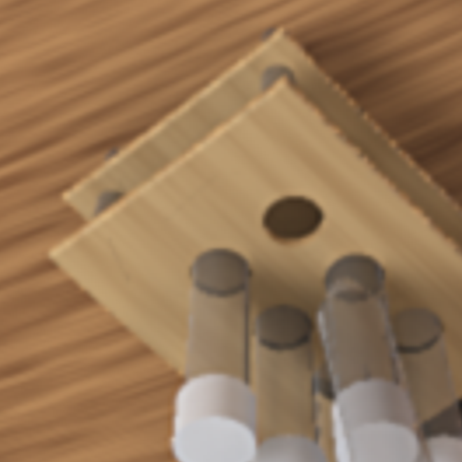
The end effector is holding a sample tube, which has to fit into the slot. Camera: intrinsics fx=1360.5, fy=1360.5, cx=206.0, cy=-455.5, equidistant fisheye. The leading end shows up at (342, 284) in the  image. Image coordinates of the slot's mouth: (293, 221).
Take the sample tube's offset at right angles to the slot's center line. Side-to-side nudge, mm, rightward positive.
-5.8 mm
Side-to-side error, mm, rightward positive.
5.8 mm
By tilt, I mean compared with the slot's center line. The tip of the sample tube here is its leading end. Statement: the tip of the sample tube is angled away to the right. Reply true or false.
false
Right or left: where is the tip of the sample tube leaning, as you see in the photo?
left
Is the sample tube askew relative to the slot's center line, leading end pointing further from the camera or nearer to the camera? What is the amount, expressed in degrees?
0°
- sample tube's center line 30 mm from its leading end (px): (380, 423)
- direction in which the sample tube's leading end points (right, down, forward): [-0.05, -0.03, 1.00]
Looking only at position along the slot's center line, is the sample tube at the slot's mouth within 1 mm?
no
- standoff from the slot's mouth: 19.7 mm
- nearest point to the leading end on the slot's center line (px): (298, 296)
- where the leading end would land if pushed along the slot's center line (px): (334, 209)
